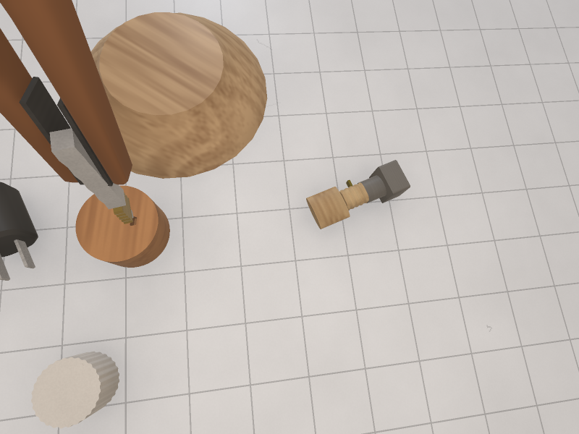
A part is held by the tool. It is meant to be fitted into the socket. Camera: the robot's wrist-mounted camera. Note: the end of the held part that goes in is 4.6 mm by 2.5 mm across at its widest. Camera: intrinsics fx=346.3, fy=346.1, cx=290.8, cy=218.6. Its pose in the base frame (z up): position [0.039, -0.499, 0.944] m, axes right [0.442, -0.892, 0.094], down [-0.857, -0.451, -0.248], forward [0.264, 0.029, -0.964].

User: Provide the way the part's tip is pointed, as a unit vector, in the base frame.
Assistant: [-0.11, -0.05, -0.99]
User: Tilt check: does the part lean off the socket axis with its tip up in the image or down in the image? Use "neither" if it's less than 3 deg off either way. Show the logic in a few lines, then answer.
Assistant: Tip at (130, 215)
50 mm back along its center line: (79, 158)
If it were straight, that would be at (75, 175)
The difference has a component of 17.0 px up in the image
At about 2.92 px/mm, that's 17.0 / 2.92 = 5.8 mm
Its rear end leans asin(5.8 / 50) = 7° that way, so its tip points down in the image
Answer: down
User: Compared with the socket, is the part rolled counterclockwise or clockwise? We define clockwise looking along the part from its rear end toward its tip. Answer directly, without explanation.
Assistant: counterclockwise
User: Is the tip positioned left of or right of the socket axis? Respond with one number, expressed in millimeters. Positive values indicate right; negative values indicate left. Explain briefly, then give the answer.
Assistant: Tip at (130, 215), socket at (133, 220)
Gap along the axis ≈ 18.5 mm
Pushed straight in, it lands at (143, 224)
Its miss has a component of 10.2 px right
Scale that way ≈ 2.03 px/mm
Offset = 10.2 / 2.03 = 5.0 mm
Answer: +5.0
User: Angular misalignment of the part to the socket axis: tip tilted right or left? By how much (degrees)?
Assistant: 0 deg
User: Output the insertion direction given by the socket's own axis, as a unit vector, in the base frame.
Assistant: [0.00, 0.00, -1.00]
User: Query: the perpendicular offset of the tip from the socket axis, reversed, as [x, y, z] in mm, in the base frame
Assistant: [-0.6, 5.4, 0.0]
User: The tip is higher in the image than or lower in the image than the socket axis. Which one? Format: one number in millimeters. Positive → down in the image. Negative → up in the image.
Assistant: +1.9
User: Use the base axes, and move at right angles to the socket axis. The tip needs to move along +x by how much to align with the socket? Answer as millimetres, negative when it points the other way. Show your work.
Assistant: Move right ≈ -5.1 mm, along [0.44, -0.90, 0.00]
Move down in the image ≈ -1.9 mm, along [-0.90, -0.44, 0.00]
x: -5.1 × 0.44 + -1.9 × -0.9 = -0.5 mm
Answer: -0.5
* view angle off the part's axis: 28 deg
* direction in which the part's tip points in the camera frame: [-0.10, 0.36, 0.93]
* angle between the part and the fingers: 9 deg
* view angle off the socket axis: 23 deg
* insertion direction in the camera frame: [-0.09, 0.25, 0.96]
